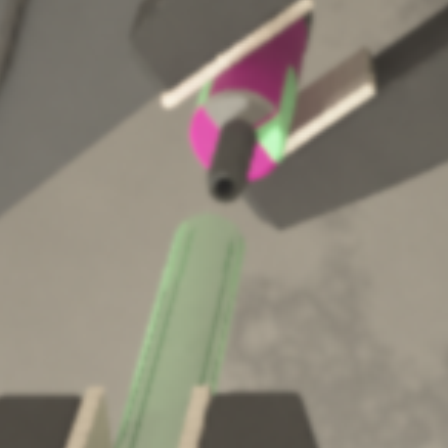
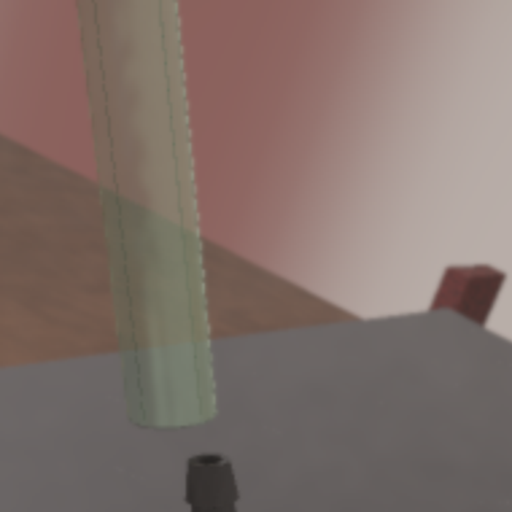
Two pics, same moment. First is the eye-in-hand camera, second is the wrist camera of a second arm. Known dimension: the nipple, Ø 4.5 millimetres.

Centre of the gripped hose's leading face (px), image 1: (209, 245)
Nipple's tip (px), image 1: (224, 187)
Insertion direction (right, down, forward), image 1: [0.00, -0.51, 0.86]
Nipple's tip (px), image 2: (208, 460)
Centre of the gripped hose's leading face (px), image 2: (172, 418)
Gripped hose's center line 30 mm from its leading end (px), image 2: (129, 27)
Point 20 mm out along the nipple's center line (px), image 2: (185, 207)
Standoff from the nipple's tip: 2.3 mm
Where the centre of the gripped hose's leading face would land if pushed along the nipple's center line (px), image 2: (175, 444)
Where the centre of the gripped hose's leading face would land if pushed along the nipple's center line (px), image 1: (212, 235)

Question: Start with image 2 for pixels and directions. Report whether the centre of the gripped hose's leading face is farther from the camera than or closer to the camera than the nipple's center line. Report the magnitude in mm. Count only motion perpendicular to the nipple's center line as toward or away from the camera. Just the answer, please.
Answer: Farther, 5.0 mm

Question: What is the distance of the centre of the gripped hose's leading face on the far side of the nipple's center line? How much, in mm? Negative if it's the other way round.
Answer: 5.0

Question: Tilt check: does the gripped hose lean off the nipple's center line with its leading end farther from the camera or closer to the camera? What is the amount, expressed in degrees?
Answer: 0°

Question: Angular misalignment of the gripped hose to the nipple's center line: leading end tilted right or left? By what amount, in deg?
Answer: 0°

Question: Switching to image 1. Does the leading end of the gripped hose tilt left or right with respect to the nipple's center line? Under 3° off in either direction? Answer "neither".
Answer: neither
